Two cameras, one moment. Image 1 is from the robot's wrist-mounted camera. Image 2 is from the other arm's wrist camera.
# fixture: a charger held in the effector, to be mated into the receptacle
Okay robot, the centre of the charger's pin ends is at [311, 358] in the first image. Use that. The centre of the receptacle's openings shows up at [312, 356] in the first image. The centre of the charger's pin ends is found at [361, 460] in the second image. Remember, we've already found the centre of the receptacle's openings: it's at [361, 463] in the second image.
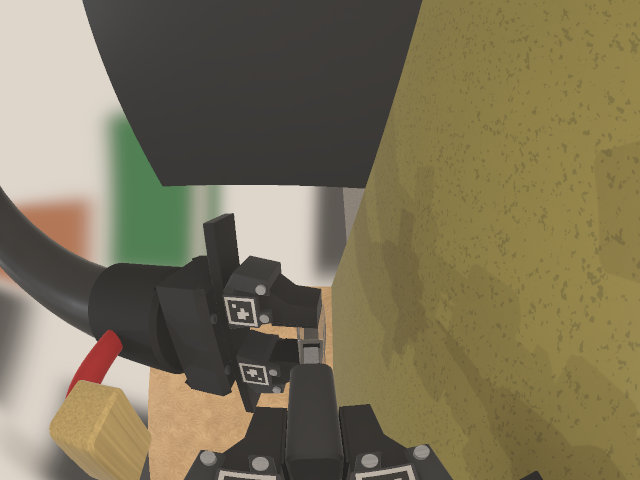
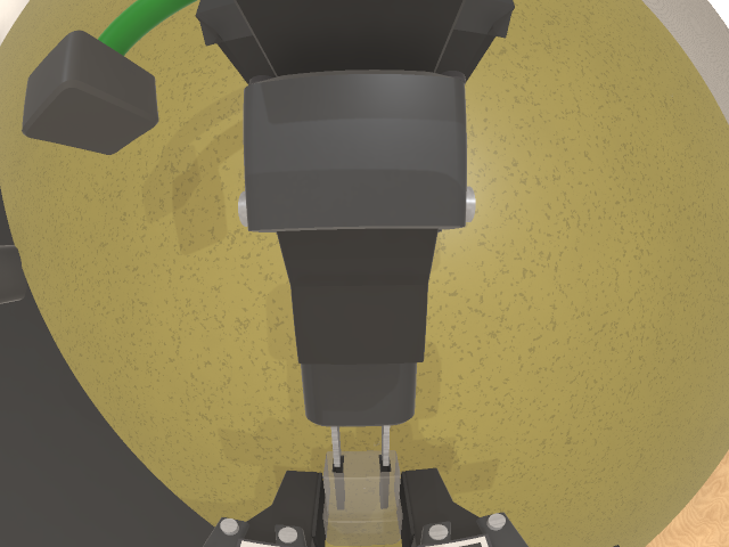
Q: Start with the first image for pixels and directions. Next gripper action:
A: It's lined up and straight, so slide it straight in.
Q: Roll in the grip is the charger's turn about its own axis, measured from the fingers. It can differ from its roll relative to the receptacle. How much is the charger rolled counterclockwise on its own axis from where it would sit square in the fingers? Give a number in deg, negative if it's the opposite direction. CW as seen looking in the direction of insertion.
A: 1
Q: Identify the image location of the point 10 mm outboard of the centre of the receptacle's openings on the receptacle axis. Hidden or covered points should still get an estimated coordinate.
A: [312, 370]
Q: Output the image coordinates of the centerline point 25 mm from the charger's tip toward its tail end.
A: [312, 398]
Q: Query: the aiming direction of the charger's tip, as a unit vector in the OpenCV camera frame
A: [-0.04, -0.27, 0.96]
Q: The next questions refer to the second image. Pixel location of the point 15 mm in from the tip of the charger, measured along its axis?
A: [360, 416]
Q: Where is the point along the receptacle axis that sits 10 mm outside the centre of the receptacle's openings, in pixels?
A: [361, 435]
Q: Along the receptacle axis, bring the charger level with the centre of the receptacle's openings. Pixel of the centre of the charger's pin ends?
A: [361, 464]
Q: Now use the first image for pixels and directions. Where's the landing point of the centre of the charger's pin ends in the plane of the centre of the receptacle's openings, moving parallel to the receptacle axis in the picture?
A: [311, 356]
